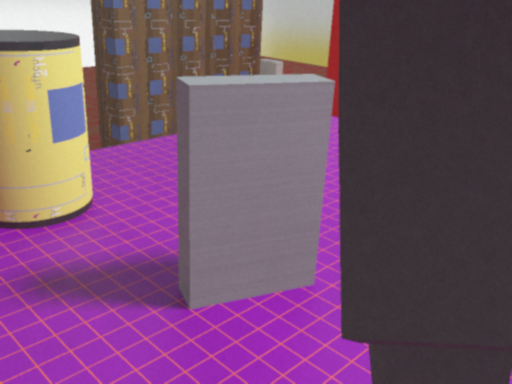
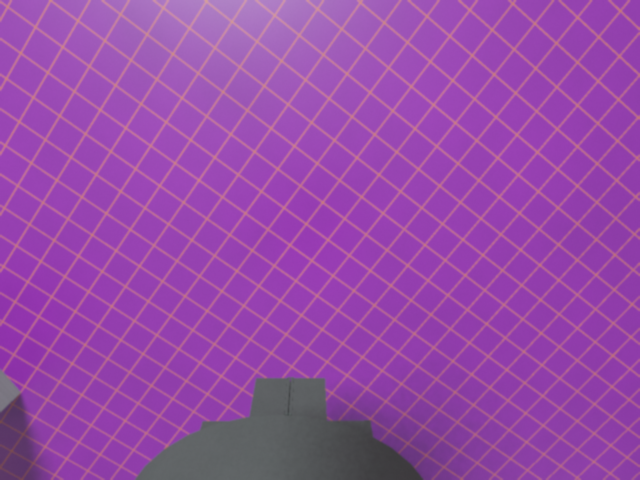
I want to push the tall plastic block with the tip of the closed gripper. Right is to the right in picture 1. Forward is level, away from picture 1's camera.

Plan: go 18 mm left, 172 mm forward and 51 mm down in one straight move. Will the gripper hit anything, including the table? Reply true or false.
true
